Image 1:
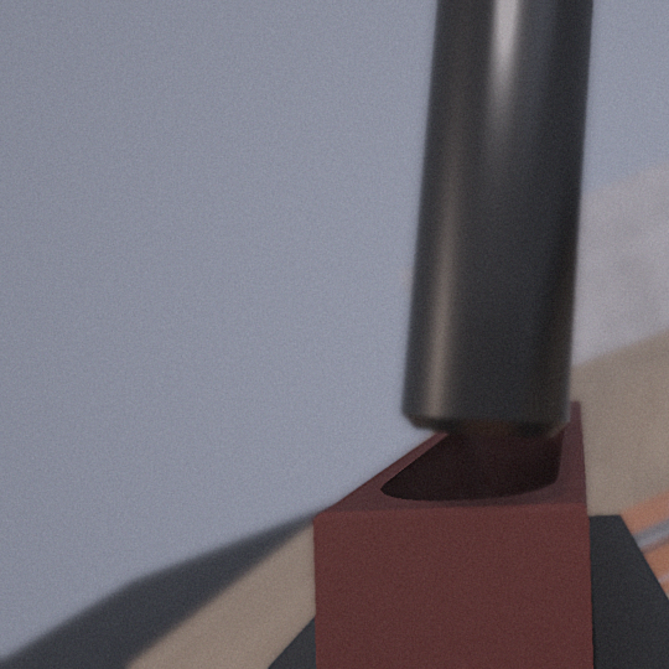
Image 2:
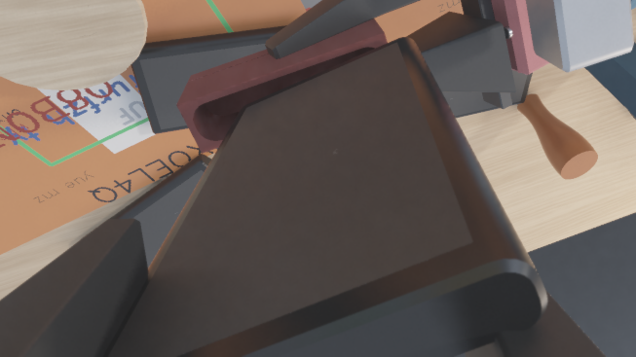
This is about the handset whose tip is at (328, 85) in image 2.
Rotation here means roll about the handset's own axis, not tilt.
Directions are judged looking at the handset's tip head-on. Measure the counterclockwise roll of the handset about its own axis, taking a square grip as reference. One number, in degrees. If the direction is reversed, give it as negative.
-24
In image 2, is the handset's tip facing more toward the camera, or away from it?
Away
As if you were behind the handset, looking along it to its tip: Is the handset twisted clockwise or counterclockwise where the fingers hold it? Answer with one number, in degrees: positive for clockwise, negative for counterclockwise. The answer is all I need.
-24
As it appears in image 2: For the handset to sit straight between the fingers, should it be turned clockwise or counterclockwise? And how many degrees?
24° clockwise
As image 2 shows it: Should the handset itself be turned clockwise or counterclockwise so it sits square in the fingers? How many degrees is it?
24° clockwise
